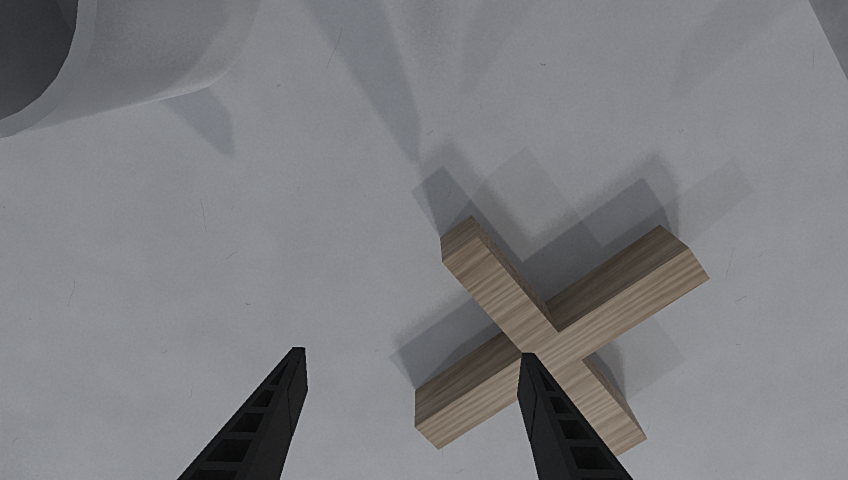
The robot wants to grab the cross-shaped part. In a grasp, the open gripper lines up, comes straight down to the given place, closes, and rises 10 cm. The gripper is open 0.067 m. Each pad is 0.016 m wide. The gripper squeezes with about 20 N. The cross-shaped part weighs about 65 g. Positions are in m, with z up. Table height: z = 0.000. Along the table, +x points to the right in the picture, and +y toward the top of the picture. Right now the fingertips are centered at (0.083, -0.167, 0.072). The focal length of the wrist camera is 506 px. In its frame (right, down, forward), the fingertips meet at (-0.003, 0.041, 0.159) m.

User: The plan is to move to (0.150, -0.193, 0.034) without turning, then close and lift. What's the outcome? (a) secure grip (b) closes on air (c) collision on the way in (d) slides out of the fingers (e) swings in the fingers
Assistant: b

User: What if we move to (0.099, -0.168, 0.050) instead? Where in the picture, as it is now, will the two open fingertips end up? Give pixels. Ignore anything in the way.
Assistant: (363, 332) and (551, 337)

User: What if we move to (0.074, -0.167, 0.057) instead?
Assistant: (287, 342) and (483, 347)

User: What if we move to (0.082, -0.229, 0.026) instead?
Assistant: (337, 422) and (488, 425)

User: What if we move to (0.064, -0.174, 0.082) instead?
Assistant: (235, 409) and (457, 414)
